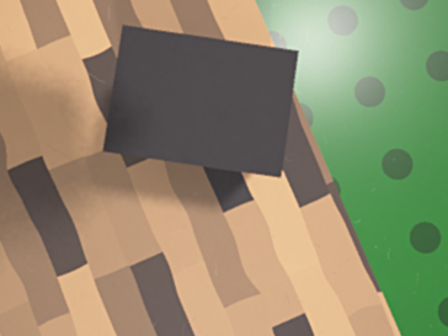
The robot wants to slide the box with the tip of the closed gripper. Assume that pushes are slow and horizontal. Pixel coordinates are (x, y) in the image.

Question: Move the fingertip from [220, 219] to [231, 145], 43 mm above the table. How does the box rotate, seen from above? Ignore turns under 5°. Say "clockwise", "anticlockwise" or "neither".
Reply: anticlockwise
